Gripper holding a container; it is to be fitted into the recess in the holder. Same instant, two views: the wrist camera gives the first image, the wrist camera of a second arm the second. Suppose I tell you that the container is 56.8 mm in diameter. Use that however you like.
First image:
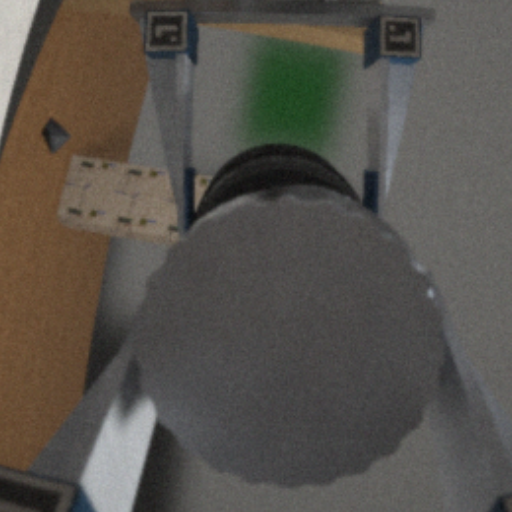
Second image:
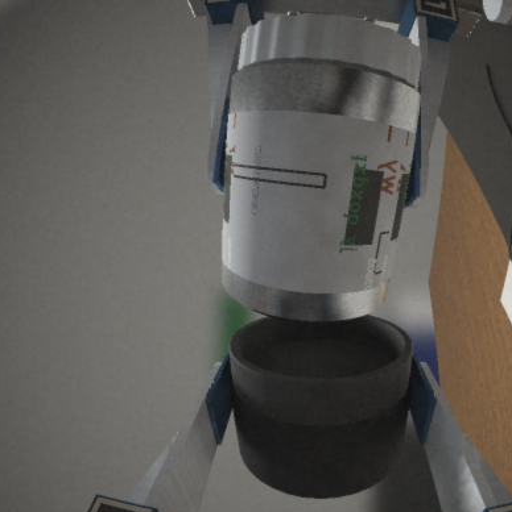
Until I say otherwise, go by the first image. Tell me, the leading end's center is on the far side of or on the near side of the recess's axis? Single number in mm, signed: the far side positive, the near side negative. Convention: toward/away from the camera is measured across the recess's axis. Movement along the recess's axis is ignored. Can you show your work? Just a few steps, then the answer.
The first image: leading end at x=301, y=272, recess at x=282, y=252
The second image: leading end at x=304, y=285, recess at x=320, y=337
Let g be the gap along the axis, d the offset away from the first image's camera, and s the offset to the right in the first image
s ≈ 5.5 mm
In the first image it looks 7.1 mm out along the axis: 0.31 g + 0.95 d - 0.05 s = 7.1
In the second image it looks 18.1 mm out along the axis: 0.92 g + 0.38 d - 0.07 s = 18.1
Solving: g = 19.5 mm, d = 1.4 mm
Final answer: +1.4
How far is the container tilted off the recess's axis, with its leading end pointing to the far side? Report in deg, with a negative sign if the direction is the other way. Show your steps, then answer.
Leading end at x=301, y=272
50 mm back along its center line: x=294, y=311
If it were straight, that would be at x=318, y=345
The difference has a component of 35.8 px to the near side
At about 3.81 px/mm, that's 35.8 / 3.81 = 9.4 mm
Its rear end leans asin(9.4 / 50) = 11° that way, so its leading end points to the far side
Final answer: +11
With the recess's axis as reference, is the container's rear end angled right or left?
left
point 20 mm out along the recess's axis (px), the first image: x=284, y=271
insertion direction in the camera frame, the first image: [-0.05, -0.15, 0.99]
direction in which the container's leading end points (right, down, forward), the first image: [0.06, 0.02, 1.00]
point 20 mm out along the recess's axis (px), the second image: x=320, y=284
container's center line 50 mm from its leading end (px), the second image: x=320, y=138
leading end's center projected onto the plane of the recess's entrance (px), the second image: x=305, y=336
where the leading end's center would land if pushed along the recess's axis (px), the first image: x=297, y=253
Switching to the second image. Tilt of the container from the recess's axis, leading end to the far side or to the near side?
far side
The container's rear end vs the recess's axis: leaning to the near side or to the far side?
near side
